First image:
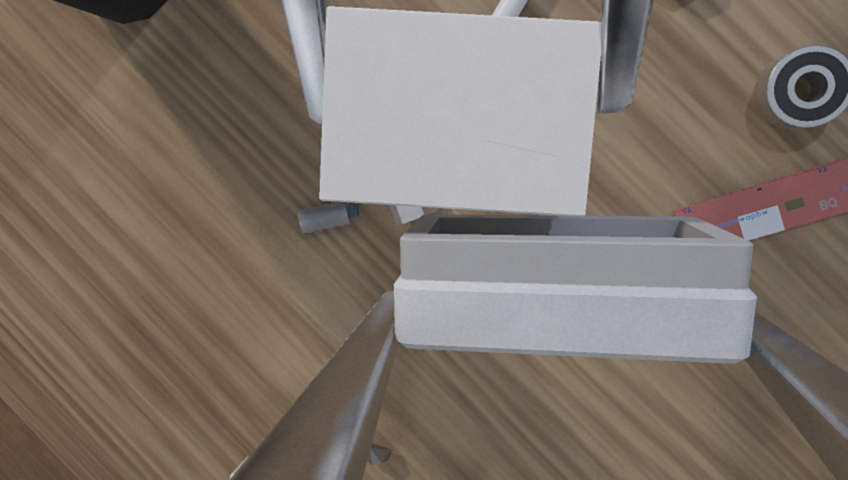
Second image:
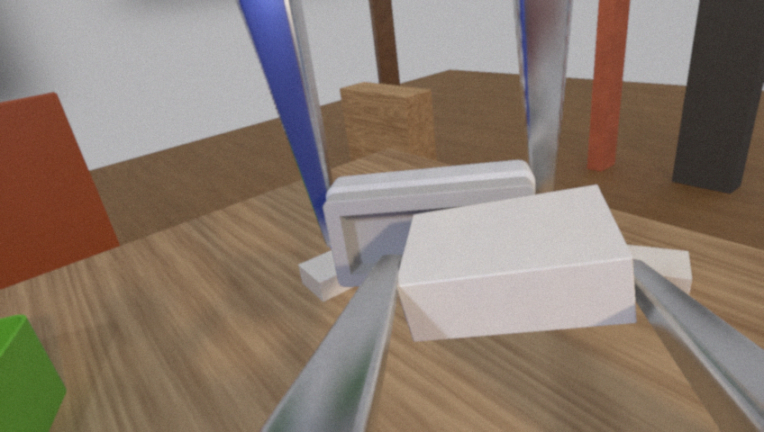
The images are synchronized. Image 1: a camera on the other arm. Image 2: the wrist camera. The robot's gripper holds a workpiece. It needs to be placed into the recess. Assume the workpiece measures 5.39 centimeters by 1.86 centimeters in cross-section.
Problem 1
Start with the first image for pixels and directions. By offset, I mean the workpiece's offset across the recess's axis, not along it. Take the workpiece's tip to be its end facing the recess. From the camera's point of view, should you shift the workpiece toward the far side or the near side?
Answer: The far side
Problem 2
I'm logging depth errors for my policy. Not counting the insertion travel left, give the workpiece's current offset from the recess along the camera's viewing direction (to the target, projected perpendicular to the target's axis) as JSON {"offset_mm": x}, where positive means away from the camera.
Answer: {"offset_mm": -5.6}
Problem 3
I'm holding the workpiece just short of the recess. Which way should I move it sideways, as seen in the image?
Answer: Right.
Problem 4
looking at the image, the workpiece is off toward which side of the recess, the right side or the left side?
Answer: the left side
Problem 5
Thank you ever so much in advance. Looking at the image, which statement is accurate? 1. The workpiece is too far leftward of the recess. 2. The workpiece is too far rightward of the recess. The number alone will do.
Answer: 1
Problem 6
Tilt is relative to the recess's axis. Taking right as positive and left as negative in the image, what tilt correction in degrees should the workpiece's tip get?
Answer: 3°
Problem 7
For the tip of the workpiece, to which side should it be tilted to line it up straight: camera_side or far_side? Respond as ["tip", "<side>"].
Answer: ["tip", "far_side"]
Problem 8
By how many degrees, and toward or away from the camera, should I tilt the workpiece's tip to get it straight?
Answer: 5 degrees, away from the camera.
